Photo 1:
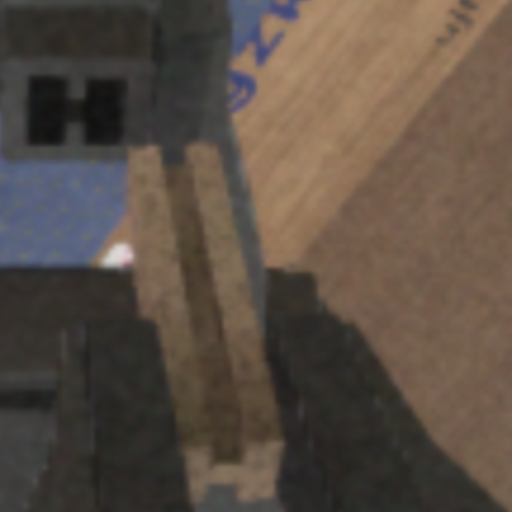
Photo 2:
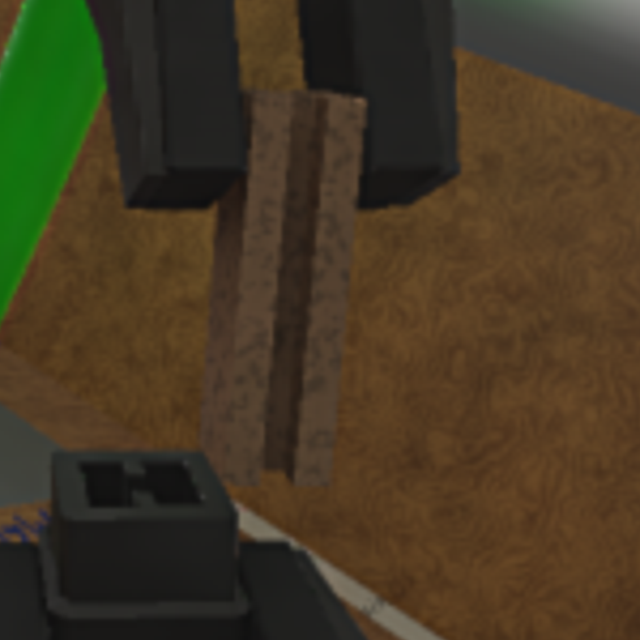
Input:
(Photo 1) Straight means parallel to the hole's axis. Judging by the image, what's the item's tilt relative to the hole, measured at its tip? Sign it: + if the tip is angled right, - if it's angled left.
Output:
-2°
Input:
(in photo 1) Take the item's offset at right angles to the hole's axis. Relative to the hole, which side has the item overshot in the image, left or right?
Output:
Right
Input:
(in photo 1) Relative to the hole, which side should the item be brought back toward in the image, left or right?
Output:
Left
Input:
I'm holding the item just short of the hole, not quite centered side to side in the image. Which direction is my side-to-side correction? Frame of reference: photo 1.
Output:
Leftward.
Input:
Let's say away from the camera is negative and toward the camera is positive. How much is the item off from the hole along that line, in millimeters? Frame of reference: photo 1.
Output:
-8.3 mm
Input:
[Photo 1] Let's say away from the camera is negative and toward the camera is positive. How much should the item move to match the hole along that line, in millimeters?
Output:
+8.3 mm
